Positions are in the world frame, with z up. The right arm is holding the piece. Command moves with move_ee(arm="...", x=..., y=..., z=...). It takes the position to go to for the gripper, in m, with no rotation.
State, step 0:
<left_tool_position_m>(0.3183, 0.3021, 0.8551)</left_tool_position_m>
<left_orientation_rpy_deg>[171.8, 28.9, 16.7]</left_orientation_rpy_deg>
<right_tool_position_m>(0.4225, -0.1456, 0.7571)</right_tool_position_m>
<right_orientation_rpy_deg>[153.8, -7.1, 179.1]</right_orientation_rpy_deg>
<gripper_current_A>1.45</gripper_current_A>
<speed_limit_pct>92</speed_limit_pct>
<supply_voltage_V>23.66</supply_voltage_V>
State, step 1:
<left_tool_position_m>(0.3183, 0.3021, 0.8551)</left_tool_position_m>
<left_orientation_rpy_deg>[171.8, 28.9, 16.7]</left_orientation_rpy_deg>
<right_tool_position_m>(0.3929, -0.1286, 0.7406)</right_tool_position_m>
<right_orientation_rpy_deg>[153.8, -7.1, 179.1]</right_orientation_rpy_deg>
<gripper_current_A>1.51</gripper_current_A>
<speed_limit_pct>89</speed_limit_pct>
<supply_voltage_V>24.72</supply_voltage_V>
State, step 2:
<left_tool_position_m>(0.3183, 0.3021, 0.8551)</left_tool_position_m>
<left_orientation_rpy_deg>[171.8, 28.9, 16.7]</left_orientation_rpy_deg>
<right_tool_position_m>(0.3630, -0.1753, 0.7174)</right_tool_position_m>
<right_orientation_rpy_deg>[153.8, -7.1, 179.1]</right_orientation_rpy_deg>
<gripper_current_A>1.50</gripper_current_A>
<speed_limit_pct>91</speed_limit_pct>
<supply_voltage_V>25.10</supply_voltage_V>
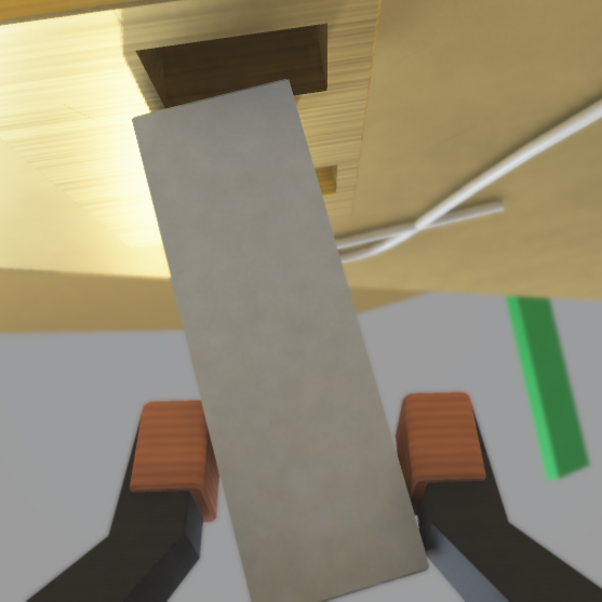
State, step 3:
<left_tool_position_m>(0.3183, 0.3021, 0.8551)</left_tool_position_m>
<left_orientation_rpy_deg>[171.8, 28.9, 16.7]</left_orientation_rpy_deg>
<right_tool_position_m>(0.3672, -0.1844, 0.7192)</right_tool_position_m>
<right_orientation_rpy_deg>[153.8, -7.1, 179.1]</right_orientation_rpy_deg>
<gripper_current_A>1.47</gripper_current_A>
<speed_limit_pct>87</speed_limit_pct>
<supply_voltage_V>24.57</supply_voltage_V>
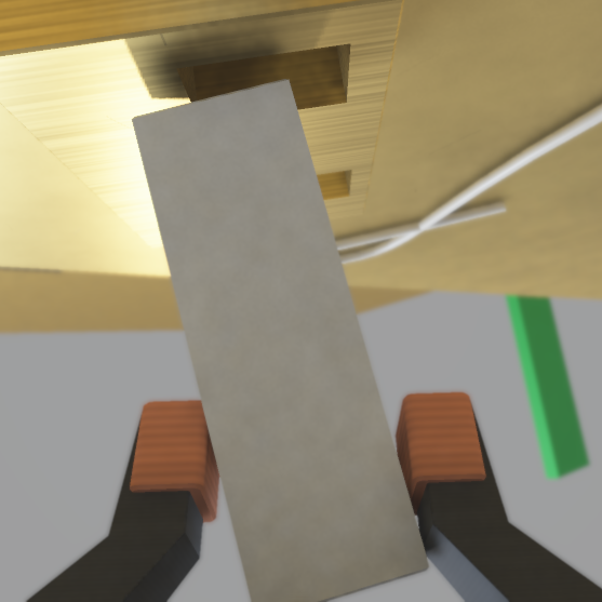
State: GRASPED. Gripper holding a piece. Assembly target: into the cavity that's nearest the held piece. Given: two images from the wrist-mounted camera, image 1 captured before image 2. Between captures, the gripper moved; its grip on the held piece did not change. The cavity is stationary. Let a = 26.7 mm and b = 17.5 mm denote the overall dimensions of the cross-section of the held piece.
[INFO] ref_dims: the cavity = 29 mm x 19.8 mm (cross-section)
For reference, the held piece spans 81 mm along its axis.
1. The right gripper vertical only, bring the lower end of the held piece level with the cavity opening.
move_ee(arm="right", x=0.3672, y=-0.1844, z=0.7151)
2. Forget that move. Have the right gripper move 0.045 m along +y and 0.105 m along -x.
move_ee(arm="right", x=0.2622, y=-0.1394, z=0.7192)
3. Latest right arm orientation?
[153.8, -7.1, 179.1]
